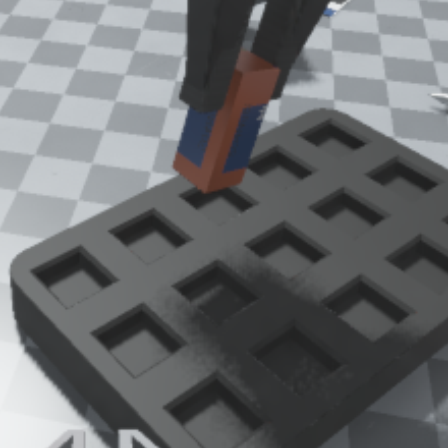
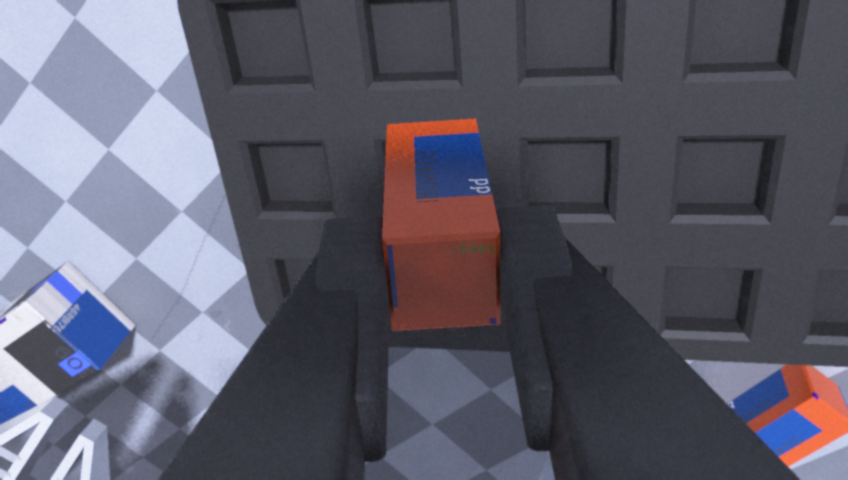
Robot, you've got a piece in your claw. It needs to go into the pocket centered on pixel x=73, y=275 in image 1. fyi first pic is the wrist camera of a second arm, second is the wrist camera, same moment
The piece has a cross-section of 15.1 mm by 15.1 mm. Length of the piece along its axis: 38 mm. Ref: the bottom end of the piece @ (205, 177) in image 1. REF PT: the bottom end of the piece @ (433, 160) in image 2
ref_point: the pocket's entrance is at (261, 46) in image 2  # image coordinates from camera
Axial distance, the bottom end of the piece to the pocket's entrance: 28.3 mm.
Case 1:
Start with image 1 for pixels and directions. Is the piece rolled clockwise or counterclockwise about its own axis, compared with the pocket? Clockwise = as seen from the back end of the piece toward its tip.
Clockwise

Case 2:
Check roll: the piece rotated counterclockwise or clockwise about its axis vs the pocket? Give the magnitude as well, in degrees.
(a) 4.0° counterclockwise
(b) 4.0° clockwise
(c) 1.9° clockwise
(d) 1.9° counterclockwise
c

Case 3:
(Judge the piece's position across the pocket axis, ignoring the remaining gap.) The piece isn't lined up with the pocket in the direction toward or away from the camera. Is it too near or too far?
Too far

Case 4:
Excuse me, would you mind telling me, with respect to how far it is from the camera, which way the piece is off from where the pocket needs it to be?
Too far from the camera

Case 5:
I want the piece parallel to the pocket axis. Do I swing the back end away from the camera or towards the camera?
Towards

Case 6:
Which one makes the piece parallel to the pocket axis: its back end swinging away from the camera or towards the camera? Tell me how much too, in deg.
Towards, 7.5°

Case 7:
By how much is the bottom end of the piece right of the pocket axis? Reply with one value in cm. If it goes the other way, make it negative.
3.81

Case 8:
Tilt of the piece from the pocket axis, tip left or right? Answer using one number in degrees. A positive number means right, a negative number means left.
-8.7
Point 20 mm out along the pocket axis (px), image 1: (73, 227)
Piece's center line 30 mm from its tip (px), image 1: (234, 86)
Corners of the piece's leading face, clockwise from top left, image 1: (174, 169), (206, 161), (237, 184), (205, 193)
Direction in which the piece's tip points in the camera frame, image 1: [-0.17, 0.81, 0.56]
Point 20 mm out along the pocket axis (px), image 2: (222, 80)
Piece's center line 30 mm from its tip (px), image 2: (441, 253)
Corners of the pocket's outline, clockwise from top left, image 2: (211, 5), (293, 1), (308, 85), (231, 87)
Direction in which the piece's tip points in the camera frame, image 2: [-0.03, -0.53, 0.85]
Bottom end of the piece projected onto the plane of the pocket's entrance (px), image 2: (456, 99)
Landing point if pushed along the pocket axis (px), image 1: (195, 245)

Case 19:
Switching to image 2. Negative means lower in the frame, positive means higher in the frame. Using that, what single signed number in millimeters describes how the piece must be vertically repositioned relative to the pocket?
+8.9 mm

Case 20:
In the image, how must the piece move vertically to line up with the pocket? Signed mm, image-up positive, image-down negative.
+8.9 mm
